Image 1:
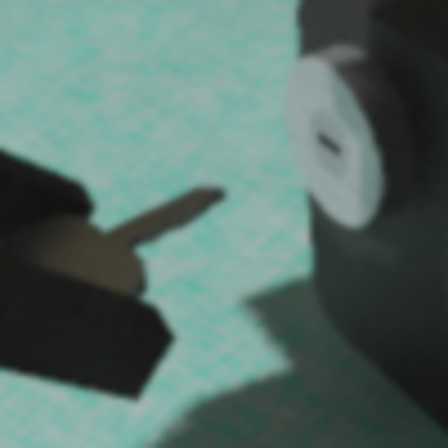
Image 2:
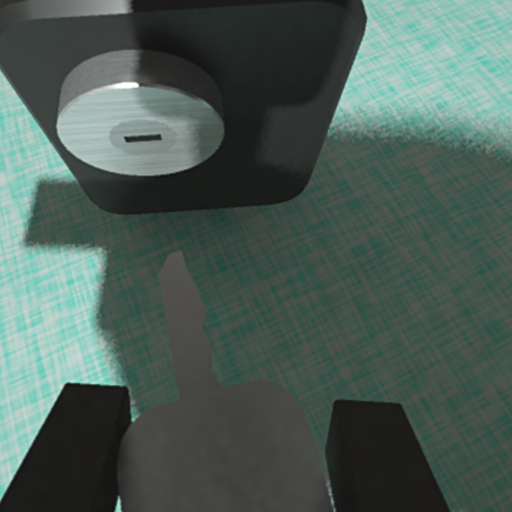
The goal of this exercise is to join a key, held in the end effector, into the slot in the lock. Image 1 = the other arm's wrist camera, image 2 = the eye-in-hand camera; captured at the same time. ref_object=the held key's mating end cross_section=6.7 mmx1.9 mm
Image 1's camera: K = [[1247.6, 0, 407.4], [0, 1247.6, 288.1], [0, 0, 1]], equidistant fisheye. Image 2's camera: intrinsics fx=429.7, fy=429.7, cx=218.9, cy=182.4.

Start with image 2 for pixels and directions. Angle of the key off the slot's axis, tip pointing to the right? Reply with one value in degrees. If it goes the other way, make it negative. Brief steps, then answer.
Tip at (176, 253)
30 mm back along its center line: (219, 468)
If it were straight, that would be at (182, 474)
The difference has a component of 36.9 px to the right
At about 7.63 px/mm, that's 36.9 / 7.63 = 4.8 mm
Its rear end leans asin(4.8 / 30) = 9° that way, so its tip points to the left
Answer: -9
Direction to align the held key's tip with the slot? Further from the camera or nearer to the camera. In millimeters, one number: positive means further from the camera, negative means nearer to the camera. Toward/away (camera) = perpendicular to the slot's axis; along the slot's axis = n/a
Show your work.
Image 2: tip at (176, 253), slot at (143, 138)
Image 1: tip at (222, 192), slot at (329, 143)
Let g be the gap along the axis, d the offset away from image 2's camera, and s the offset to the right in image 2
s ≈ 5.6 mm
In image 2 it looks 18.5 mm out along the axis: 0.84 g + 0.54 d - 0.02 s = 18.5
In image 1 it looks 1.4 mm across the axis (down is positive): 0.74 d + 0.68 s = 1.4
Solving: g = 24.2 mm, d = -3.3 mm
Answer: 3.3
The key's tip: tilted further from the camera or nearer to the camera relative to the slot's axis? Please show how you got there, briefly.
If it were straight, the key would be seen about 72° from end-on
It's seen about 71° from end-on
Its rear end leans 72 - 71 = 1° nearer to the camera, so its tip points further from the camera
Answer: further
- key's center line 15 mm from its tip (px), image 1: (147, 229)
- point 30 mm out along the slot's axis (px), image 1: (176, 200)
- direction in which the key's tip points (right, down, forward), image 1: [0.70, -0.43, 0.57]
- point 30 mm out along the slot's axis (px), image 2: (141, 295)
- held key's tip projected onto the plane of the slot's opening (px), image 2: (172, 129)
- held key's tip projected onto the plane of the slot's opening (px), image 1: (347, 145)
